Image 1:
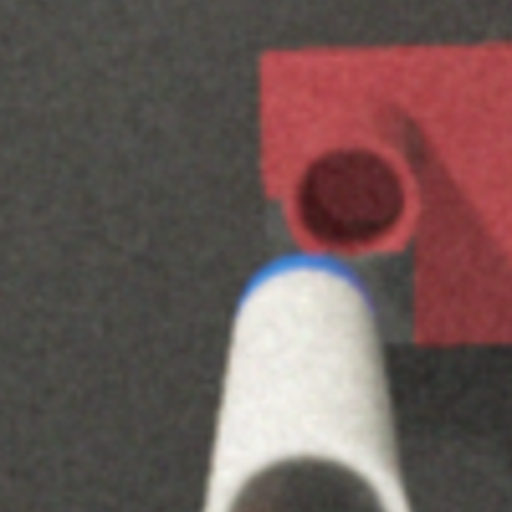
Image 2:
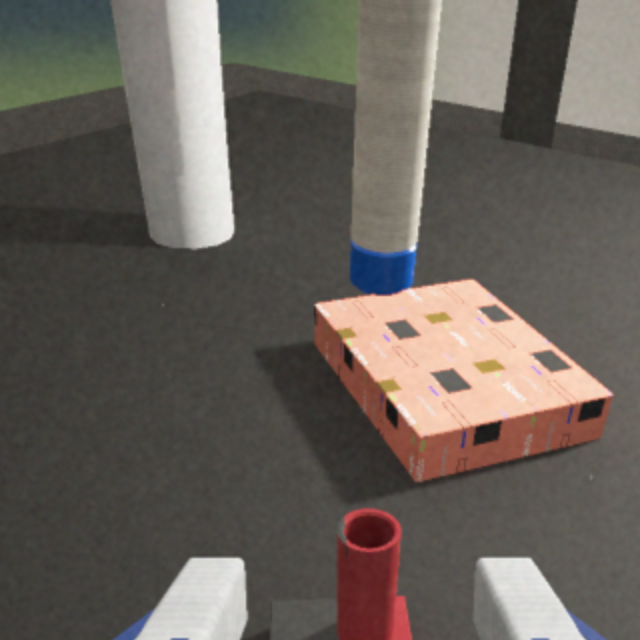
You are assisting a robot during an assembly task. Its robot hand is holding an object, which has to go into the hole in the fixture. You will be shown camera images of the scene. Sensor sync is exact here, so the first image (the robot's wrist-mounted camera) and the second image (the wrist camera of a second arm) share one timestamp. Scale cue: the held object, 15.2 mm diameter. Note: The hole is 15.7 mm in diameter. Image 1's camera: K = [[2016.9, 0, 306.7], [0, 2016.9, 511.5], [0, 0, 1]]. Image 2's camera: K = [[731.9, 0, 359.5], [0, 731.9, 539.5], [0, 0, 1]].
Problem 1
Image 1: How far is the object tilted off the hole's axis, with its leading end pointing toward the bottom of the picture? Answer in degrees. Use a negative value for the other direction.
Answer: 1.3
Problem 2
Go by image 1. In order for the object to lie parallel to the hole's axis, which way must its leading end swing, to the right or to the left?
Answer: right
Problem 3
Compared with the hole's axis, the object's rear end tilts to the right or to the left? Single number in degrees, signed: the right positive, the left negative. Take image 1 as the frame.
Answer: 4.2
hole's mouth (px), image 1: (351, 204)
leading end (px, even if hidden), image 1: (307, 321)
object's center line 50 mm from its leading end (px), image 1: (307, 440)
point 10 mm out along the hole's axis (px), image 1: (348, 216)
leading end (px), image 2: (380, 282)
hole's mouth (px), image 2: (369, 529)
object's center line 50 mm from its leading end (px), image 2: (397, 36)
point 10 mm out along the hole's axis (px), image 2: (369, 505)
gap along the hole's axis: 79 mm
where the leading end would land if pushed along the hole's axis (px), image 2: (371, 527)
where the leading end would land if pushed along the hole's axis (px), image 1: (345, 198)
